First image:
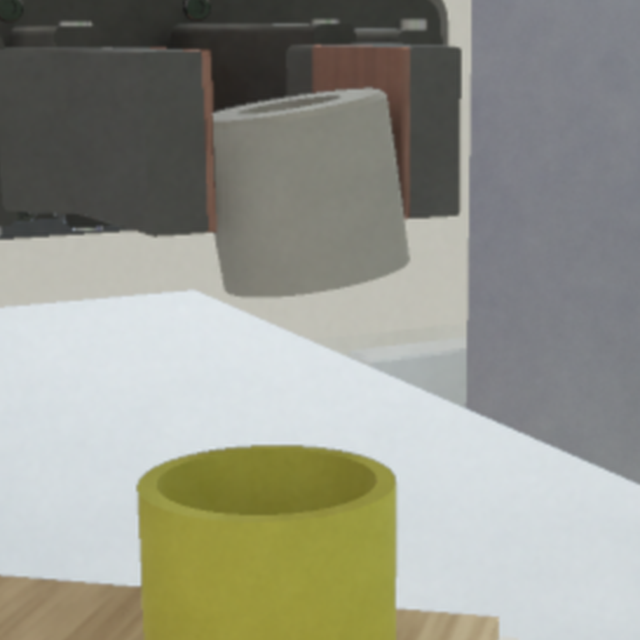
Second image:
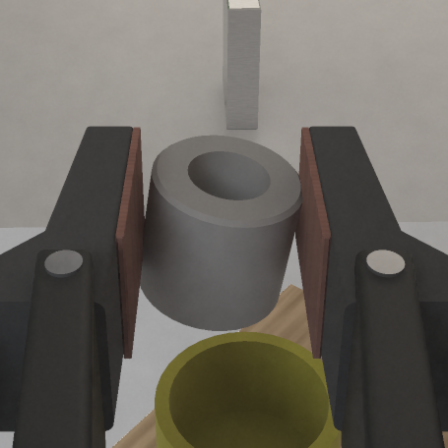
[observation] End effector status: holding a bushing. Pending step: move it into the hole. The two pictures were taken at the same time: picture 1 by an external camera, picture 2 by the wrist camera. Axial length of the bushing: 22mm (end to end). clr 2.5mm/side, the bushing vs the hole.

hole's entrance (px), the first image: [267, 480]
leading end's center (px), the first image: [317, 273]
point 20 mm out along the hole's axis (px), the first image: [263, 336]
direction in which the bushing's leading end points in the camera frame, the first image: [0.15, 0.94, 0.31]
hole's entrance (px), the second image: [248, 398]
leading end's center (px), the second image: [209, 277]
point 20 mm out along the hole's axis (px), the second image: [250, 317]
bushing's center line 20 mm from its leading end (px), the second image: [227, 185]
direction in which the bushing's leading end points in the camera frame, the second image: [-0.15, 0.86, 0.48]
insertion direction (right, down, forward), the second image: [0.00, 0.89, 0.46]
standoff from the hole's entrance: 28.0 mm
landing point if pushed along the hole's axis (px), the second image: [209, 393]
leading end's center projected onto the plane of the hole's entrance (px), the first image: [319, 475]
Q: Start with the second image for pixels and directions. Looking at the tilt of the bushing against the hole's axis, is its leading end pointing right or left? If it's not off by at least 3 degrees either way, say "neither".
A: left
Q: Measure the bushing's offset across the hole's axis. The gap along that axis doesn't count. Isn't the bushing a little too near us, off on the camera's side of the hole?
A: No
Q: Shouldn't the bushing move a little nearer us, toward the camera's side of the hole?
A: Yes
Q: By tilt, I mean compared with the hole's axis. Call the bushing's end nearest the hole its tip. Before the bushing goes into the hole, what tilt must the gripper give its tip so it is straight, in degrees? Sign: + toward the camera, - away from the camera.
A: +2°
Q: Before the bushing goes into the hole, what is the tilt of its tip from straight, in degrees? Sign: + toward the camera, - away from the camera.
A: -2°
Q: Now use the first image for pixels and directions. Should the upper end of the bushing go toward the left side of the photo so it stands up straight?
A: No
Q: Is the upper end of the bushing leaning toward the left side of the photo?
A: Yes
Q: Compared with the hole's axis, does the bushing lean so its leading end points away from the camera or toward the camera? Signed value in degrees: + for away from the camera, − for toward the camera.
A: 1
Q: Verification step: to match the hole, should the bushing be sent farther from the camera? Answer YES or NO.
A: NO
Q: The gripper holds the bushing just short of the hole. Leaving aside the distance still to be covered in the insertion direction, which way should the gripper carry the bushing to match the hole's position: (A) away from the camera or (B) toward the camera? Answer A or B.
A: B
